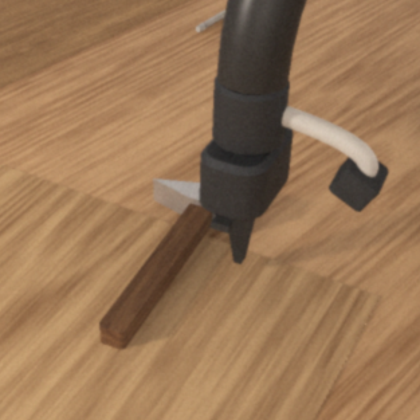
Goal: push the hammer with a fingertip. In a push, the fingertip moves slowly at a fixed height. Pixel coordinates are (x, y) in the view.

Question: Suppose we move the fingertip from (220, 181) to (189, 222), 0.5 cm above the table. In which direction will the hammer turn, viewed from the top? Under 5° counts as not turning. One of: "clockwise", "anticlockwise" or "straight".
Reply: anticlockwise
